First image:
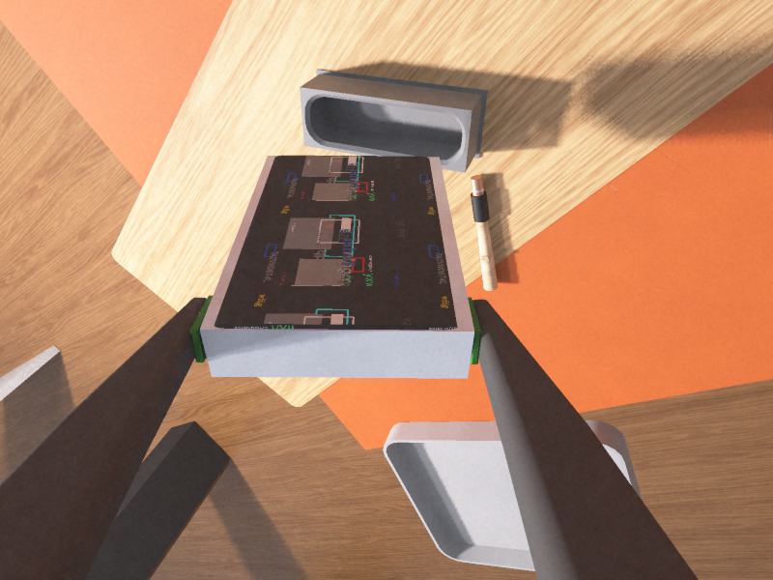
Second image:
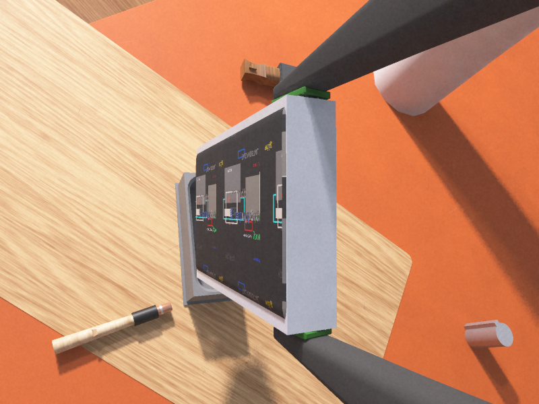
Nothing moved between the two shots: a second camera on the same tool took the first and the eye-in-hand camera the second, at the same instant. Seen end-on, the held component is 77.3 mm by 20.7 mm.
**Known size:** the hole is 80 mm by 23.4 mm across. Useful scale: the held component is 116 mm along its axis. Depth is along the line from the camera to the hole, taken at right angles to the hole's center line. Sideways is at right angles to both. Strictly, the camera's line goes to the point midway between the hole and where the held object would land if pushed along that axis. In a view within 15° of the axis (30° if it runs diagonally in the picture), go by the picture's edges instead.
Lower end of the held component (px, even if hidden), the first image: (352, 175)
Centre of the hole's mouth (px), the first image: (381, 129)
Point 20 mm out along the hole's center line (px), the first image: (366, 145)
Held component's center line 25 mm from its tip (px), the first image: (350, 202)
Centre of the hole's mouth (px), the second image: (210, 230)
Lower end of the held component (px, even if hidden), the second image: (212, 211)
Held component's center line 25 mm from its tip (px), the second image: (225, 211)
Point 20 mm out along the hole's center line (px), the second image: (218, 220)
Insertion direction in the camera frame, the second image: [-0.37, 0.37, 0.85]
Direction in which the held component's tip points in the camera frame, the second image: [-0.41, 0.02, 0.91]
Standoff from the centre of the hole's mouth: 36 mm
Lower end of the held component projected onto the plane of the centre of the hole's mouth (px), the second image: (198, 229)
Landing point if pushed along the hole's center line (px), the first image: (380, 145)
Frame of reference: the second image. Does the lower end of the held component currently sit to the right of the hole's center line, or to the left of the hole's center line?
Left
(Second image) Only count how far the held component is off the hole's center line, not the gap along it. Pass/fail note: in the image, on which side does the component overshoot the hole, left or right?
Left
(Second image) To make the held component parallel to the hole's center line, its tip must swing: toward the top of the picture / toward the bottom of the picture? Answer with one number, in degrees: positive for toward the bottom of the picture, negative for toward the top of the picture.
+20
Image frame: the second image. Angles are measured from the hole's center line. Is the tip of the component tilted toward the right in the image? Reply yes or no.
no
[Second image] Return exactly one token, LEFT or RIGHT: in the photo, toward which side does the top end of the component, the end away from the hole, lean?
RIGHT
